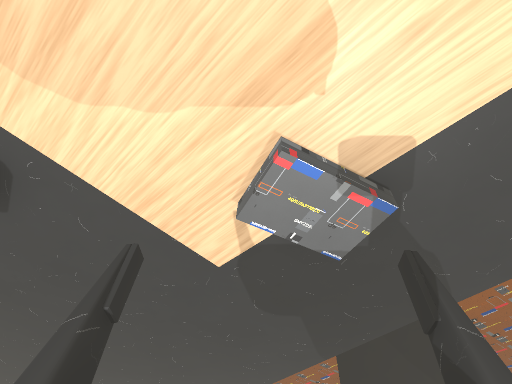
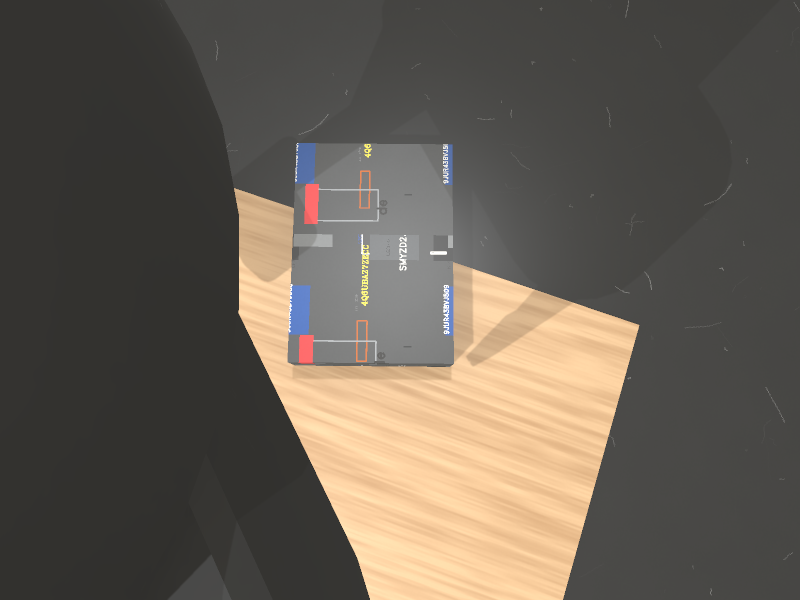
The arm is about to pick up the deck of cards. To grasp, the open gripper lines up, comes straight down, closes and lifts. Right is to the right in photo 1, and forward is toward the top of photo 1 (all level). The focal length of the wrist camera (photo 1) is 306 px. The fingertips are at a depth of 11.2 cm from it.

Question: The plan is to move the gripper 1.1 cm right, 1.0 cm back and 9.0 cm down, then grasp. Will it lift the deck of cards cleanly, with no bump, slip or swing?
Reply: No

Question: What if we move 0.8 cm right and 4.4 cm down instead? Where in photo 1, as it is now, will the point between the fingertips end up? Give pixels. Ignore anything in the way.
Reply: (285, 183)

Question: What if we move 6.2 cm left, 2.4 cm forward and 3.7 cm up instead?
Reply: (2, 302)

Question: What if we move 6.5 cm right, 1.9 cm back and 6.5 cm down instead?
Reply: (383, 190)

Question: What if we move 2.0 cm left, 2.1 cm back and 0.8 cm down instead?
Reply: (221, 269)

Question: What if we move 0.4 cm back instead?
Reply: (268, 261)

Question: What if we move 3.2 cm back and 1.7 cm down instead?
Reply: (267, 269)

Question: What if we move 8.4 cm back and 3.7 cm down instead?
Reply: (265, 294)

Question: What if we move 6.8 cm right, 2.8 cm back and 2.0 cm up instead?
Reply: (451, 354)
